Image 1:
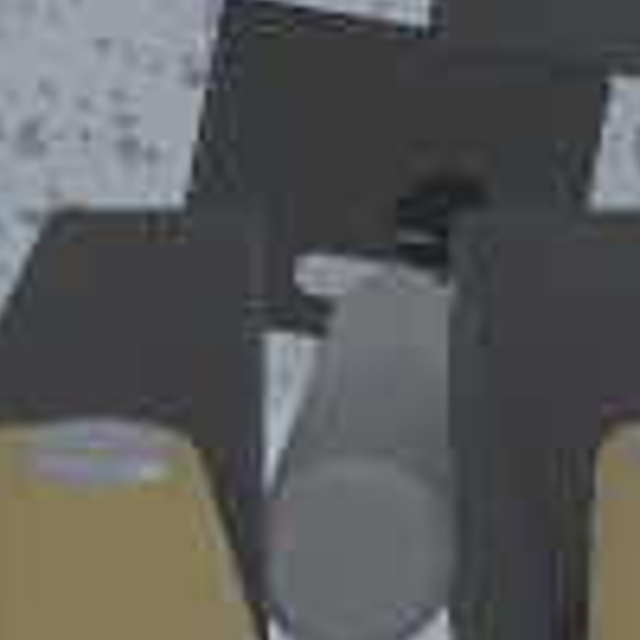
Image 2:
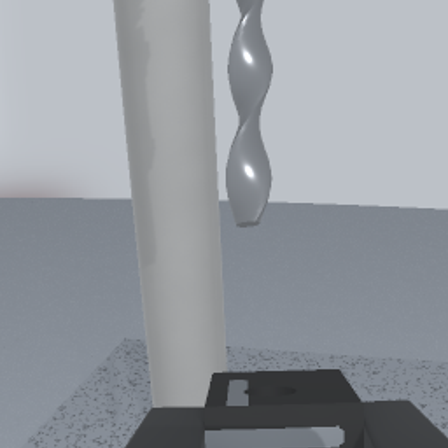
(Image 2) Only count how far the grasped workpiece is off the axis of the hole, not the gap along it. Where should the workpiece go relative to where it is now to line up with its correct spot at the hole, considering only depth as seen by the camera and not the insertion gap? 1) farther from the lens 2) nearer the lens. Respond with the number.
2
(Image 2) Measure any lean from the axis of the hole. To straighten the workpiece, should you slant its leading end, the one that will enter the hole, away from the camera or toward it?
away
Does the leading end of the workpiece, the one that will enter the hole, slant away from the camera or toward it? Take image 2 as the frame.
toward
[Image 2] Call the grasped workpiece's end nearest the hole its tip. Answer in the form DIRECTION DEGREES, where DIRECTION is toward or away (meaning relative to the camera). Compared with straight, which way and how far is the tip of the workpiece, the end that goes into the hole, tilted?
toward 7
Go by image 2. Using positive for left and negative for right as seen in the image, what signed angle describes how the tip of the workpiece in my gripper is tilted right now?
2°
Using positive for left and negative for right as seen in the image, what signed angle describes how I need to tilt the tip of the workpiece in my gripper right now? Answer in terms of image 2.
-2°
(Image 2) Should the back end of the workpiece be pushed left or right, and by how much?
Left, 2°
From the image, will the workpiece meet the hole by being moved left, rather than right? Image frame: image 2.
No
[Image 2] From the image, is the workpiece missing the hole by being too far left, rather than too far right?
Yes
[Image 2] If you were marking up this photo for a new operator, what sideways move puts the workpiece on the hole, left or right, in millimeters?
Right, 3 mm
